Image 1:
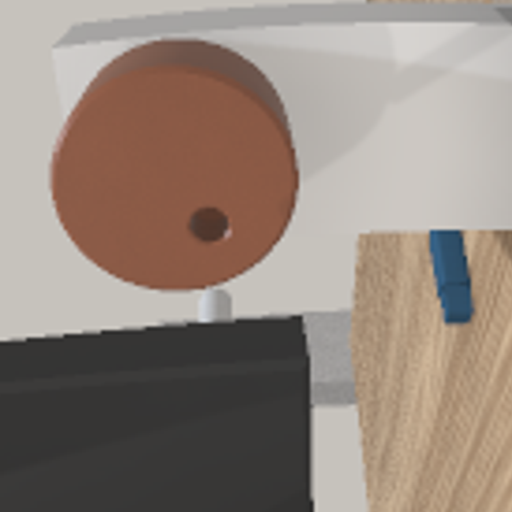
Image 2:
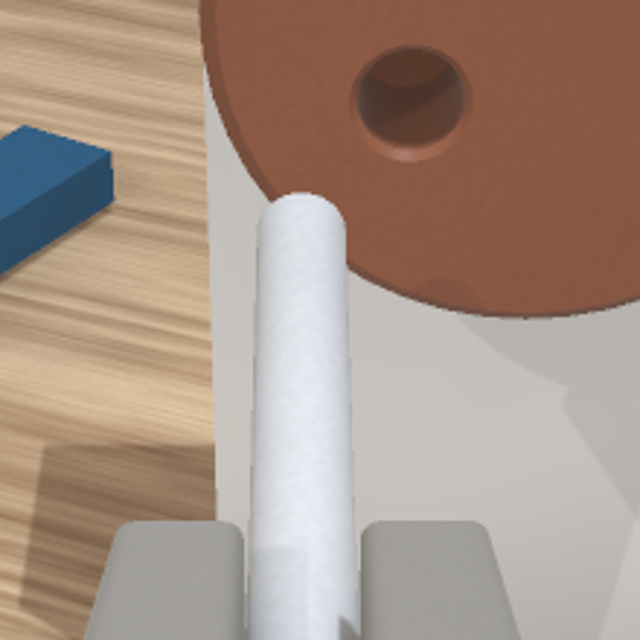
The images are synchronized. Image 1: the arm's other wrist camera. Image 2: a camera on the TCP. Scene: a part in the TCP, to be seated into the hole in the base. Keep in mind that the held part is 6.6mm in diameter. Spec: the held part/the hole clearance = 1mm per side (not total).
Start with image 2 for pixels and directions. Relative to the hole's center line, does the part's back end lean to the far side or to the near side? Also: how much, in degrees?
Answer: 1.1 degrees to the far side
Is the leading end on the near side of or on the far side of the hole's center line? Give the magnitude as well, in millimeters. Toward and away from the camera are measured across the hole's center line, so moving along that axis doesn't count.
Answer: 0.6 mm to the far side
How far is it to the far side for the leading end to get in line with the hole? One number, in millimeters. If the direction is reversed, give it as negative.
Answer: -0.6
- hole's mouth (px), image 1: (209, 226)
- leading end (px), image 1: (216, 302)
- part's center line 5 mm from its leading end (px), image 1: (216, 313)
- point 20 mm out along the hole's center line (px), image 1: (207, 264)
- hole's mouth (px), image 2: (411, 104)
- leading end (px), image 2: (301, 233)
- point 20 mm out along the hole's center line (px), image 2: (420, 219)
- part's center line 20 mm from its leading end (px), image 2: (301, 376)
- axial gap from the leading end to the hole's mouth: 20.3 mm
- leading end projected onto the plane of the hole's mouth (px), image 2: (301, 115)
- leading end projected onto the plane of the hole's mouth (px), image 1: (217, 260)
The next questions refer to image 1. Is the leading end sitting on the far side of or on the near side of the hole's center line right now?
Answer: far side
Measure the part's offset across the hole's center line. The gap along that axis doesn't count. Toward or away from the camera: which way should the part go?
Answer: Toward the camera
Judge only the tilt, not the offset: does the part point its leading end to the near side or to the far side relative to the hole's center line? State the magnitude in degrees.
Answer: 0.3 degrees to the far side
